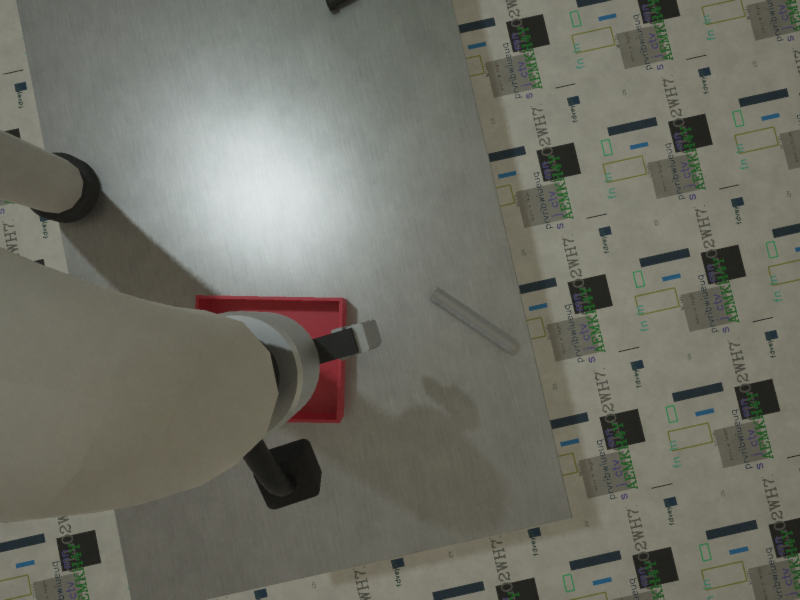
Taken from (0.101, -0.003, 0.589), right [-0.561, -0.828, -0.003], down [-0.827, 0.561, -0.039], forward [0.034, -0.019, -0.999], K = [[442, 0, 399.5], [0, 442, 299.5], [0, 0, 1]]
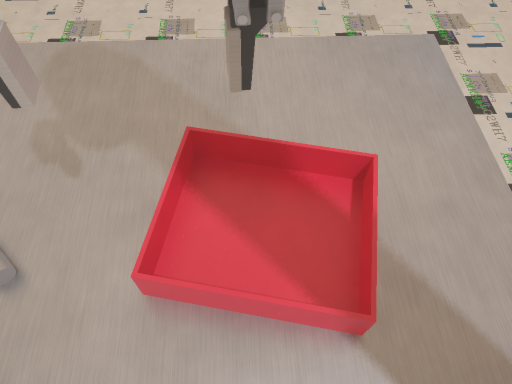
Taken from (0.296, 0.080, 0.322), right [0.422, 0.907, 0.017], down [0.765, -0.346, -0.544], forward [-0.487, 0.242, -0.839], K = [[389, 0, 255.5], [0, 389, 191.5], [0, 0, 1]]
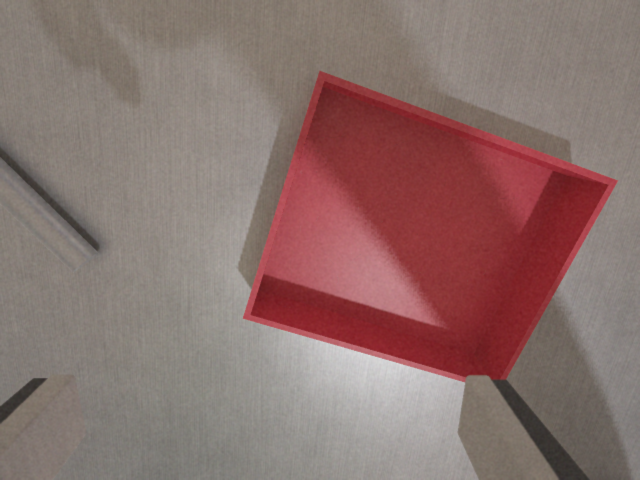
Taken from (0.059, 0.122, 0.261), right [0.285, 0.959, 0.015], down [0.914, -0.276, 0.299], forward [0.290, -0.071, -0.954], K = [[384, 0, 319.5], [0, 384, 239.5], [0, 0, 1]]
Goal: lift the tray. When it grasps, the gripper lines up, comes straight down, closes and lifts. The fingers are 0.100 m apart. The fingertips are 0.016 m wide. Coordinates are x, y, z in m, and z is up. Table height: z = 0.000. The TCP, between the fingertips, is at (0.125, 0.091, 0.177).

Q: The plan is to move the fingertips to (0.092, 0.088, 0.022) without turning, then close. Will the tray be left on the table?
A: No.

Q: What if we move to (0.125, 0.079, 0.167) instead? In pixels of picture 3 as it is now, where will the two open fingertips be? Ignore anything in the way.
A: (64, 390) and (409, 391)

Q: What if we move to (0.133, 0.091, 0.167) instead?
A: (114, 401) and (453, 401)
